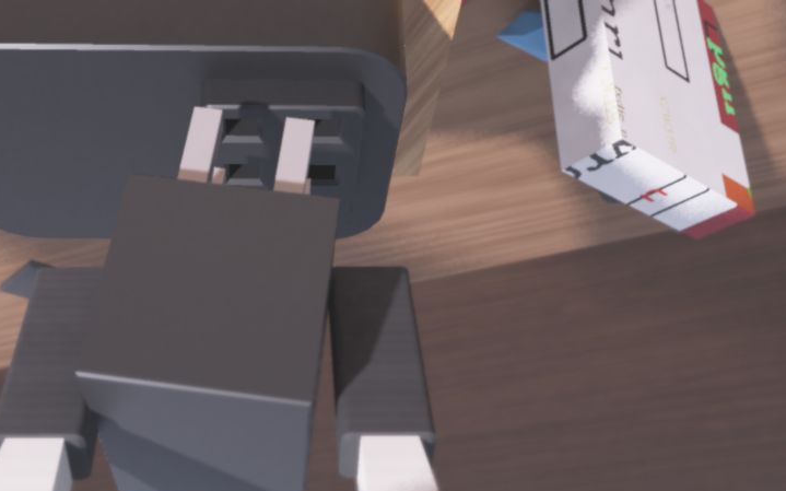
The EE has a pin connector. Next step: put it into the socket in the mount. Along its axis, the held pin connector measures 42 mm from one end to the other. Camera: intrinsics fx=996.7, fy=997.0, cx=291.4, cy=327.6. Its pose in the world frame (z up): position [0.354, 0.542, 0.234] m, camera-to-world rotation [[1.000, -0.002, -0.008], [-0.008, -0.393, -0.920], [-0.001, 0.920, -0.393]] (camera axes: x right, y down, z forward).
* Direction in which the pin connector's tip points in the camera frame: [0.13, -0.86, 0.49]

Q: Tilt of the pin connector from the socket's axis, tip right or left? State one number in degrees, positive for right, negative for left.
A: 8

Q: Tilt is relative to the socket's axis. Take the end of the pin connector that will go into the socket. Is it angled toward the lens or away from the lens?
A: Away from the lens

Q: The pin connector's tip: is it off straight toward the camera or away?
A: Away, by 6°.

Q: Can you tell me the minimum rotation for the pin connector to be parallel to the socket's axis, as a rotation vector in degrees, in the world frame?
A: [7, 8, 0]

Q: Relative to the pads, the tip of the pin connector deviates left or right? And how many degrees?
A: Right, 8°
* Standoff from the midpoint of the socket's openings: 9.2 mm

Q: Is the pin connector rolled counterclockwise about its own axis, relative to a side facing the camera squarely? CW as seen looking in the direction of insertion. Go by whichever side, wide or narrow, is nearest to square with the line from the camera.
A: Yes

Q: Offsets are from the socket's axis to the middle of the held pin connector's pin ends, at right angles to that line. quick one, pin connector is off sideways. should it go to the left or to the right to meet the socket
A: to the right

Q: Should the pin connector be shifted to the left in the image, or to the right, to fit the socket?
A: It should be shifted to the right.

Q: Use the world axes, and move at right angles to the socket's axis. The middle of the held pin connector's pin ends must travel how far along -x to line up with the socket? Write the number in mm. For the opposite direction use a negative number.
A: -3.5
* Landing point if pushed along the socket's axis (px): (256, 125)
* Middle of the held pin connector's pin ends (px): (255, 180)

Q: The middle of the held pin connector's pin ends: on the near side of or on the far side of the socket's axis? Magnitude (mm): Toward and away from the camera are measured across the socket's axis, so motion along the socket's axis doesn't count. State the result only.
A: Near side, 13.4 mm

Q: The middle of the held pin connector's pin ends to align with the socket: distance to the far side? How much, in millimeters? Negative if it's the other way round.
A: 13.4

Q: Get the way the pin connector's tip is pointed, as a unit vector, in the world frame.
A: [0.13, -0.12, -0.98]
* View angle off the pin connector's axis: 53°
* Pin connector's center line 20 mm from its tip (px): (232, 300)

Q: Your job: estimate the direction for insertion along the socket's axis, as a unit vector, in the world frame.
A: [0.00, 0.00, -1.00]

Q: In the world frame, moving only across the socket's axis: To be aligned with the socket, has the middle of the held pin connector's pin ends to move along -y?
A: Yes
